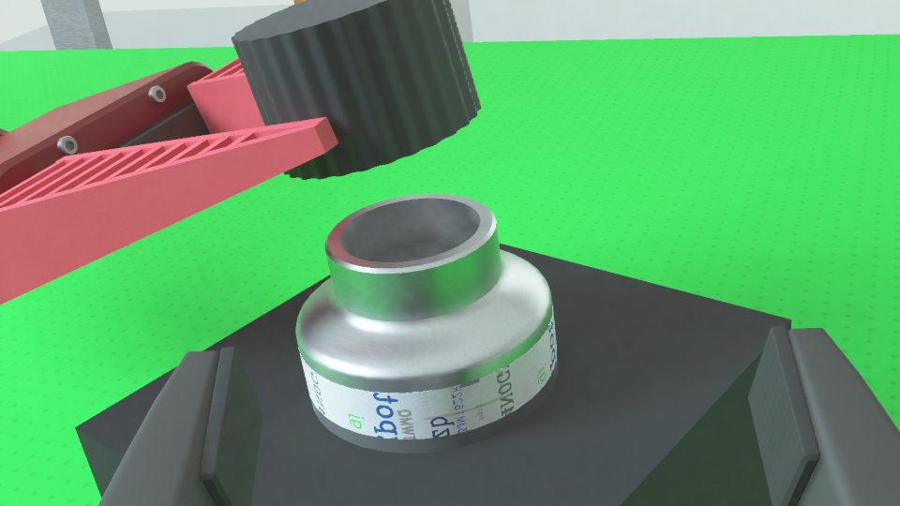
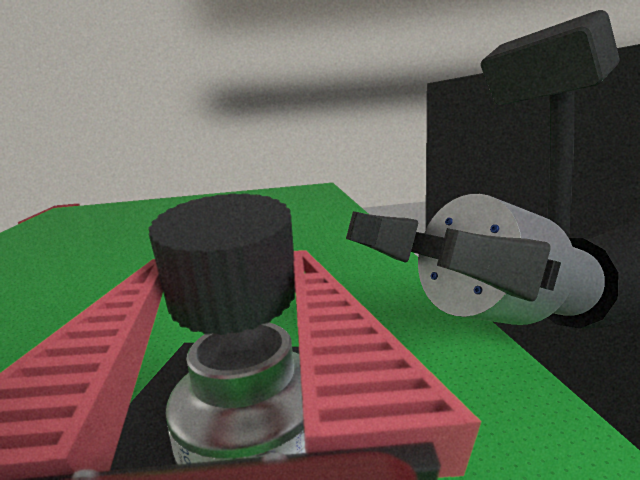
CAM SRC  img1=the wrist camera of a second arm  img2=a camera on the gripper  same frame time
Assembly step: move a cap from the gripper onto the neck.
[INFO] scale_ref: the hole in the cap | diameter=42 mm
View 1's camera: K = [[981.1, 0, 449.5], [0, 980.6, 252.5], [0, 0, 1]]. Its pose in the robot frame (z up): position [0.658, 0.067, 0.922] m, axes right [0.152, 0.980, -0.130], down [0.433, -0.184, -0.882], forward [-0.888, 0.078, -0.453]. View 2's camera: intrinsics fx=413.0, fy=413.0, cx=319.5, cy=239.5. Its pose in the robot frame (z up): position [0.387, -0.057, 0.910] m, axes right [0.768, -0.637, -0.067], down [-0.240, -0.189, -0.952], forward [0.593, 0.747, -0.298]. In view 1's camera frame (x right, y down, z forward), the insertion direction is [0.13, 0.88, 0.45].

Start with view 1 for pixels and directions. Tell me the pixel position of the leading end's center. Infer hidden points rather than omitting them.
x=381, y=135
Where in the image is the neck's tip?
x=409, y=228
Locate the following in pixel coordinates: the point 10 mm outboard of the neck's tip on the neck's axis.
x=403, y=189
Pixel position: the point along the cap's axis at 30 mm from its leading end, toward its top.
x=336, y=5
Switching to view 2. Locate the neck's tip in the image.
x=239, y=345
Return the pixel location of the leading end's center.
x=233, y=293
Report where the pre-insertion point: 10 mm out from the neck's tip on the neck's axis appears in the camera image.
x=236, y=322
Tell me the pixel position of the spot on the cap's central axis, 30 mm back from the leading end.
x=221, y=219
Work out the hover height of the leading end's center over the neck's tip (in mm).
24 mm
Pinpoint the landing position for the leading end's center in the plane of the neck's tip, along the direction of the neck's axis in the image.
x=241, y=348
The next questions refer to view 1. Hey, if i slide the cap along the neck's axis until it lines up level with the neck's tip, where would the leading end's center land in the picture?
x=397, y=229
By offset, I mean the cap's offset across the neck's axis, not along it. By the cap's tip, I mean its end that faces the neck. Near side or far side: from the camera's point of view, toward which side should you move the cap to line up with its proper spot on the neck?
Near side
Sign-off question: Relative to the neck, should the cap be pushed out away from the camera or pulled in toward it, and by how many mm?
In toward the camera, 1 mm
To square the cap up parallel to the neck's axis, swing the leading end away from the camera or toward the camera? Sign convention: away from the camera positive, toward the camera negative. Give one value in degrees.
+5
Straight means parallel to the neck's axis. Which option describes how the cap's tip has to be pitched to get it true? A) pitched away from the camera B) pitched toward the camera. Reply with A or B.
A
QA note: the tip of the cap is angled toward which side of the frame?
Right
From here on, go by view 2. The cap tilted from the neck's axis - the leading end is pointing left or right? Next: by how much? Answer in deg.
Right, 1 degree
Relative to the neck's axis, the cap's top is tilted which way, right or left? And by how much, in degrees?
Left, 1 degree
